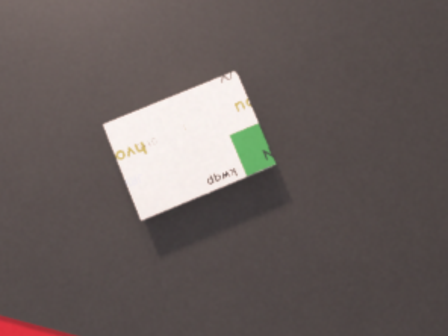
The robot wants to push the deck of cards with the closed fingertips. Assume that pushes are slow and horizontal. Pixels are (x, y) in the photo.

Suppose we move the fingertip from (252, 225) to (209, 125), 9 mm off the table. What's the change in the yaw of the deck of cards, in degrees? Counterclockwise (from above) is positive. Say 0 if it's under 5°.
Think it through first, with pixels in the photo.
In the photo, it goes mostly up.
The center of mass is at (189, 145).
The push's line passes right of the center of mass.
Pushing up, right of the center of mass, turns it counterclockwise.
Answer: 34
